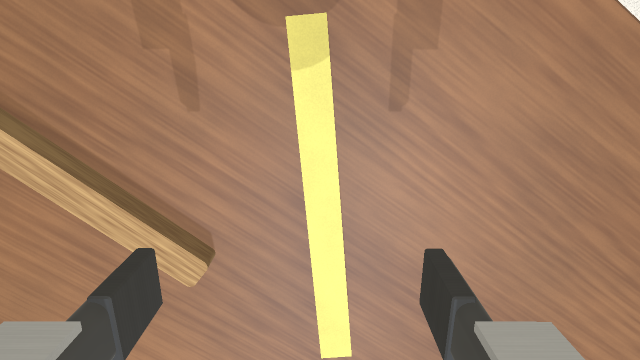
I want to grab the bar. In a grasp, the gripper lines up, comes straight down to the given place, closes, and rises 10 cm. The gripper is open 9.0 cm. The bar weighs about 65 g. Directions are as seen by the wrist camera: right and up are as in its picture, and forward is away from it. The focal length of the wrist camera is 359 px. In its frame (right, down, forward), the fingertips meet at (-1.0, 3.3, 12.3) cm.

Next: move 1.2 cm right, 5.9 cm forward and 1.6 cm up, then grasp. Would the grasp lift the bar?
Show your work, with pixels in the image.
Open fingertips: (235, 213) and (412, 213)
Their height above the table: 1.5 cm
Way in: clear.
The fingers overlap it by 1.0 cm from their tips.
Width at the pads: 1.8 cm
Once gripped, the pads press on it head-on.
Weight: about 65 g
Center of mass: (323, 202), 0.5 cm horizontally from the middle of where it's gripped
The pads can hold that.
Answer: Yes

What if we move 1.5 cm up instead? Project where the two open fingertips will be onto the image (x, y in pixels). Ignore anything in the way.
(159, 232) and (421, 233)

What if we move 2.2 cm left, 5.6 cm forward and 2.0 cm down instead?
(165, 286) and (345, 286)
